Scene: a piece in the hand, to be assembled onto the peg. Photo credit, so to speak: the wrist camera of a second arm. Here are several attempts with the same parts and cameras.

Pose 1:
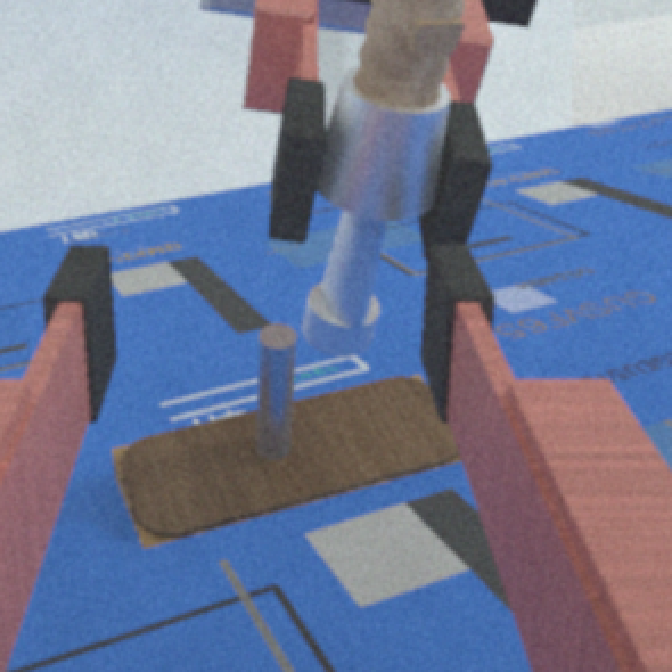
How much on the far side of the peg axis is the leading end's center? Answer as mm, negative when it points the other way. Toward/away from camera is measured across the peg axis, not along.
-10.3
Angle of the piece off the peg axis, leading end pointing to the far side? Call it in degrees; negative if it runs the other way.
0
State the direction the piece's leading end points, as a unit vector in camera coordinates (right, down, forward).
[-0.14, 0.78, 0.61]

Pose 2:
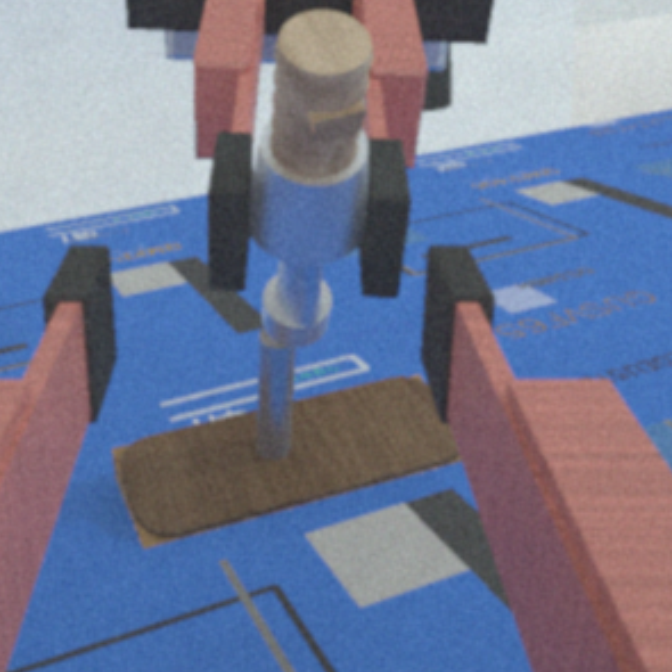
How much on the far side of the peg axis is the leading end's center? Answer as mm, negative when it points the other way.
0.6
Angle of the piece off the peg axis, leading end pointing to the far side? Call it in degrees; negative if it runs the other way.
18
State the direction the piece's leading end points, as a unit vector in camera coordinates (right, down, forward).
[-0.03, 0.56, 0.83]

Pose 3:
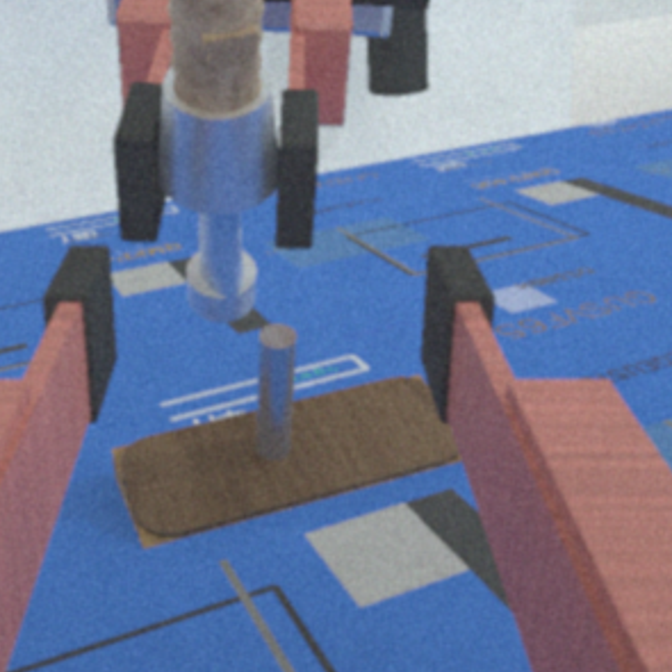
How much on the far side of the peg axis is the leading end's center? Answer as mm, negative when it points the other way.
0.6
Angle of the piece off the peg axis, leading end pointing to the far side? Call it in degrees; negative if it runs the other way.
12
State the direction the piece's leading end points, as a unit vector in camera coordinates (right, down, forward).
[-0.02, 0.65, 0.76]

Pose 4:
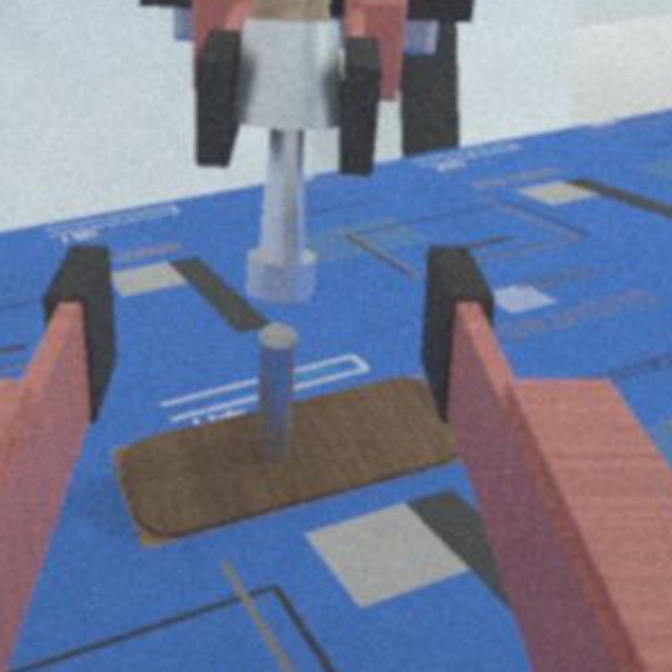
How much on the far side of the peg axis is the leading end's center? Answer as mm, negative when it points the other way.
1.3
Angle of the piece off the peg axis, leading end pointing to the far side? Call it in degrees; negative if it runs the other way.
-20
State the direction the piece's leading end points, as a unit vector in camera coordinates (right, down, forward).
[-0.04, 0.95, 0.30]

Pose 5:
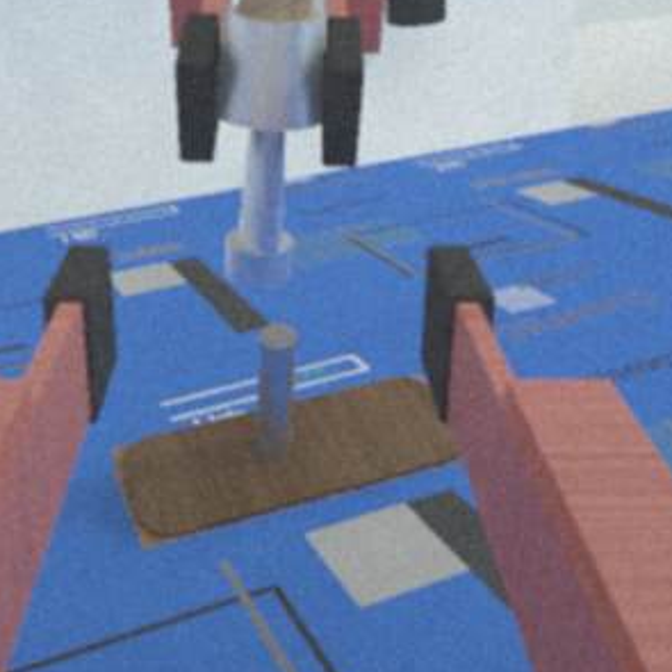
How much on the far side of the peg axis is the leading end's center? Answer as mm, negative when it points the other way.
7.6
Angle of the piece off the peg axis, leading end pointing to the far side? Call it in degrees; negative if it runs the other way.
-10
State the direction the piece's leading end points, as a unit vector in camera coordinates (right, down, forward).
[-0.07, 0.88, 0.46]

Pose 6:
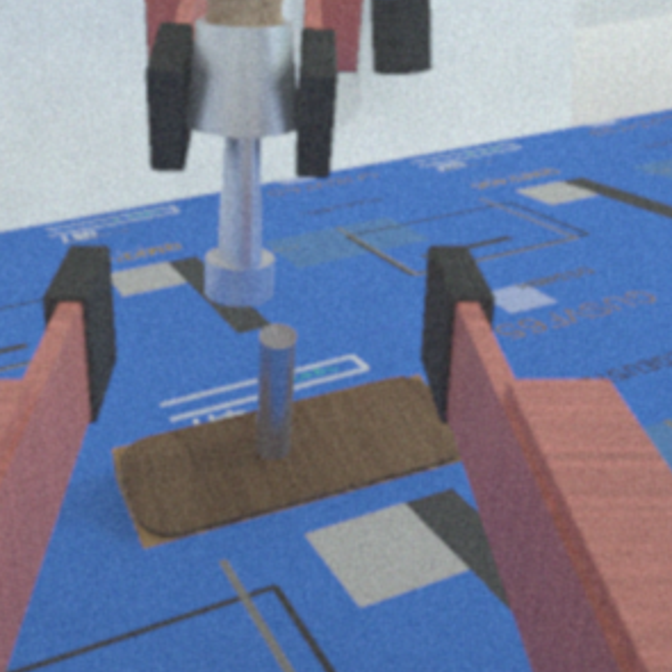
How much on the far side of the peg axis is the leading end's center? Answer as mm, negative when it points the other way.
0.3
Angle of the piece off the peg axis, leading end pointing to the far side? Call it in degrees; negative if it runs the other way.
-16
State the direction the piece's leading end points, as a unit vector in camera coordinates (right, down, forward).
[-0.03, 0.93, 0.37]

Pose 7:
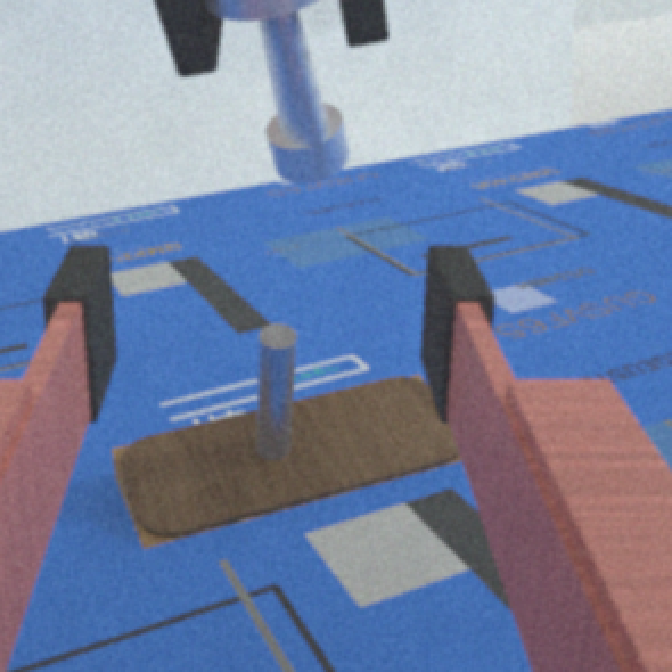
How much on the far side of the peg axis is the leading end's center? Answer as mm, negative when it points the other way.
-1.4
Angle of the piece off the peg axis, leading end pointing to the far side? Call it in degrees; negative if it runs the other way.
7
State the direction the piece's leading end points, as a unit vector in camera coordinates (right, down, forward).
[0.21, 0.71, 0.67]
